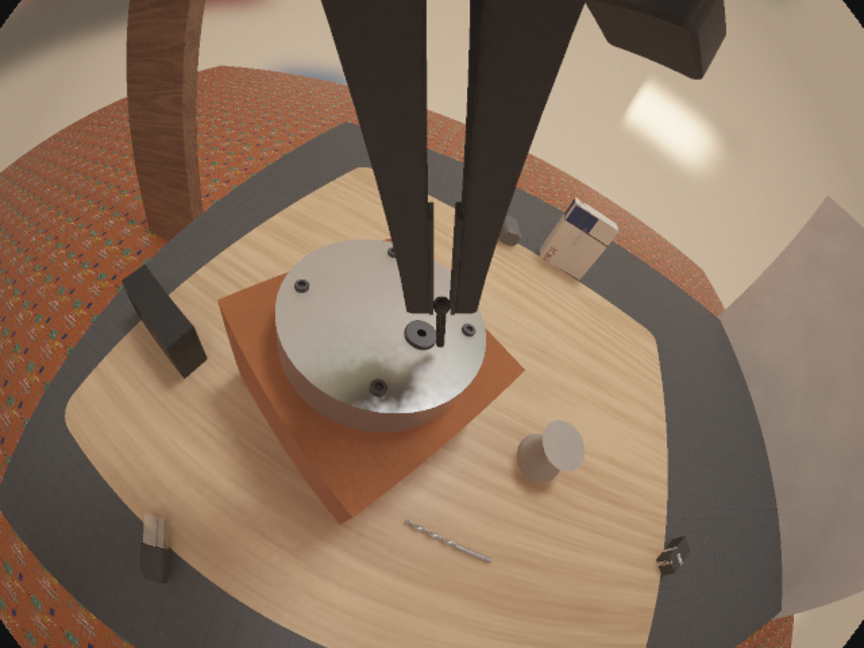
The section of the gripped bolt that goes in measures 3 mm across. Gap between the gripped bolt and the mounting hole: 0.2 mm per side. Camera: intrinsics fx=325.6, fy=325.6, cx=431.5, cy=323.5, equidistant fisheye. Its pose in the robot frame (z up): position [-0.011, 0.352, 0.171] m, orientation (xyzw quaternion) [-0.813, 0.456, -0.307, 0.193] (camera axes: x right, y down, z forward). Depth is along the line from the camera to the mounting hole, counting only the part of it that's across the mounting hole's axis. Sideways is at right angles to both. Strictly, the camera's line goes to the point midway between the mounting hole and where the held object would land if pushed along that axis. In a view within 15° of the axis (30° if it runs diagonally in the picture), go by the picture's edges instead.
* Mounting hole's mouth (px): (421, 333)
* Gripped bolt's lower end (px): (440, 344)
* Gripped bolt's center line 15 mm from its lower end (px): (441, 318)
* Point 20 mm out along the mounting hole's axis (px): (441, 295)
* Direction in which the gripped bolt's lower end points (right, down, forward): [0.00, 0.56, 0.83]
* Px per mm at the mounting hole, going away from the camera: 2.2
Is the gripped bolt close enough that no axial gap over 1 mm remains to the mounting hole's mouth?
No
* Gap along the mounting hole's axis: 3.9 mm
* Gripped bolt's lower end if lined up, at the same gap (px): (425, 326)
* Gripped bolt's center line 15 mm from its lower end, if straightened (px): (457, 316)
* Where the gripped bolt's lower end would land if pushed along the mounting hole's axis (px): (436, 350)
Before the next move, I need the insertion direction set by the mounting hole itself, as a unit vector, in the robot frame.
[0.00, 0.00, -1.00]
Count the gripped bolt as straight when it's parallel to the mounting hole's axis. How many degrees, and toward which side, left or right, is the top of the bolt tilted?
15 degrees, left
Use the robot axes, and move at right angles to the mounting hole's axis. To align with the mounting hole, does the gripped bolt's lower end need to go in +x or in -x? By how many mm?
3.5 mm +x
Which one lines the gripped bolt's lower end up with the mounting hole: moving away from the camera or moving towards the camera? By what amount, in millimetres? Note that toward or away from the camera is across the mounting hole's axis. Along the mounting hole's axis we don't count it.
3.6 mm away
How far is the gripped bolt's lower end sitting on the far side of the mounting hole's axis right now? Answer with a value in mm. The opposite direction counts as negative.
-3.6
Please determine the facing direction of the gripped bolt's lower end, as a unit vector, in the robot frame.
[0.21, -0.26, -0.94]
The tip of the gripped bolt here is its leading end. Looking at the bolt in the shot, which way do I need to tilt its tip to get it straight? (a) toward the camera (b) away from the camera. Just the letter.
a
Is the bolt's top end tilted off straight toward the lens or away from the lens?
Toward the lens, 12 degrees.
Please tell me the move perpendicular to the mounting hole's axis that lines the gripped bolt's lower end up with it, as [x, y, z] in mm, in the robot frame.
[3.5, 7.4, 0.0]
